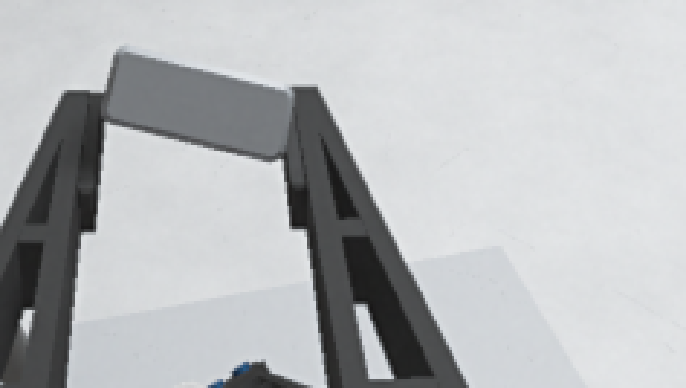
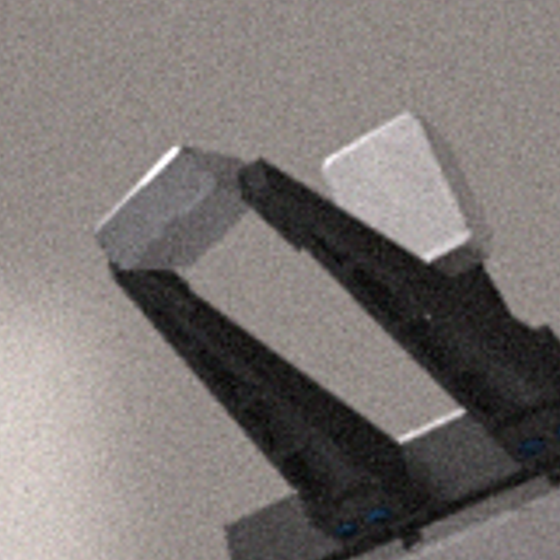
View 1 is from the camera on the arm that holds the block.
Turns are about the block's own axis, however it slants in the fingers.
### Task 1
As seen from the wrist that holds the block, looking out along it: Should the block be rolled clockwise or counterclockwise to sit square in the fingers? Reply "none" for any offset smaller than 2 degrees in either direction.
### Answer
Counterclockwise
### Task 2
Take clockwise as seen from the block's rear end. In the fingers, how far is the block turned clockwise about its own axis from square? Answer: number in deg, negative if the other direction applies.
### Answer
14
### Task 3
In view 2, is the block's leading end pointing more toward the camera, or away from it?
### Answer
Toward
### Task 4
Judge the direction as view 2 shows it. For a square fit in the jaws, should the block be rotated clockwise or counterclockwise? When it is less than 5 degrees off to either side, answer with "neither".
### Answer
Clockwise
